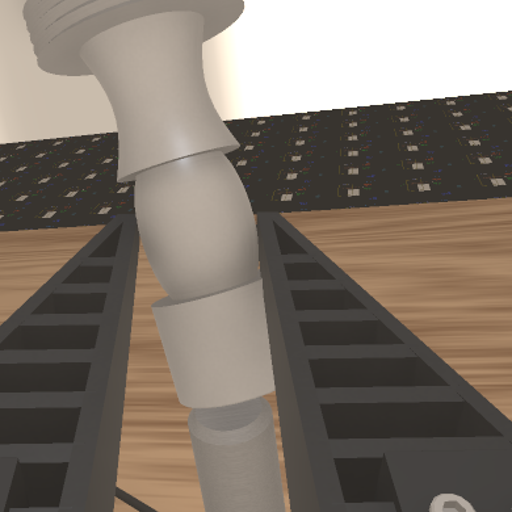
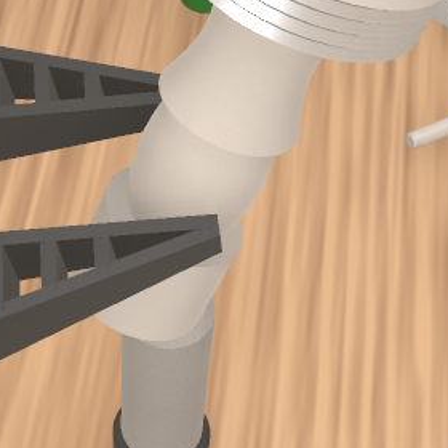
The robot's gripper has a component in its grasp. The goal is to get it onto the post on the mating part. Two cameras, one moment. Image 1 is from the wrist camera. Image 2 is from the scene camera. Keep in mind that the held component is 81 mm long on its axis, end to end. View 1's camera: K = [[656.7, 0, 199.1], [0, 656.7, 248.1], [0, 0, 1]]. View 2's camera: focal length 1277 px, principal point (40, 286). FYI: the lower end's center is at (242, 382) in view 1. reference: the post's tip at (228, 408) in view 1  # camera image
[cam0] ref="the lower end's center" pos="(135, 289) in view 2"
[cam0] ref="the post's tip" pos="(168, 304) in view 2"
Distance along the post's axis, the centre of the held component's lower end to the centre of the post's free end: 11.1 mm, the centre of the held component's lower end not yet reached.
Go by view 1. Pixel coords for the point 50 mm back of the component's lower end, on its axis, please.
(172, 141)
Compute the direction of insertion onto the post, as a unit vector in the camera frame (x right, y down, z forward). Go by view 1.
[0.15, 0.91, 0.40]
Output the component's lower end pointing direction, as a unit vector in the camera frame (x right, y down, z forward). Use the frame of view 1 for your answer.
[0.28, 0.96, 0.05]
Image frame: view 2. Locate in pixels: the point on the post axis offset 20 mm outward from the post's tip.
(172, 242)
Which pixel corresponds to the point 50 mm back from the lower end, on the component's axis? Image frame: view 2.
(241, 83)
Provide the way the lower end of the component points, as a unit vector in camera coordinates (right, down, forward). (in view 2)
[-0.29, 0.68, 0.68]
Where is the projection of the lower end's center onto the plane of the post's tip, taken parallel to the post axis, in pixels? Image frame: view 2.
(135, 322)
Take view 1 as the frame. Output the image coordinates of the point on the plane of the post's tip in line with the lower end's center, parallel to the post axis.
(249, 426)
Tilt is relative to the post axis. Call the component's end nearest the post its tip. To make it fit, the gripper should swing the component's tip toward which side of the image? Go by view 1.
Left
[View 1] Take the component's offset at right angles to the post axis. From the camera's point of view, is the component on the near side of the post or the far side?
The near side.
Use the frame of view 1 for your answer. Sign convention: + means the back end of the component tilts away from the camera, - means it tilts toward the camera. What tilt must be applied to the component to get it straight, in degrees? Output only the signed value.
-20
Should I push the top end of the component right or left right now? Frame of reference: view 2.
Left
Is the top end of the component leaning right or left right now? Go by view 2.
Right
